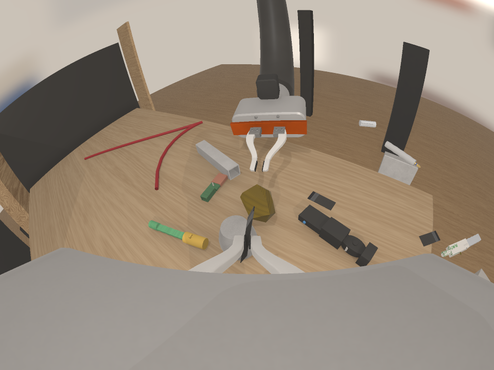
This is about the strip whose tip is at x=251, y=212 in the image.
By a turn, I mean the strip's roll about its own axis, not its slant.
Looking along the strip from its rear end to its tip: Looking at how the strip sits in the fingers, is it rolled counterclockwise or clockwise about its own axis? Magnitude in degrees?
clockwise, 15°
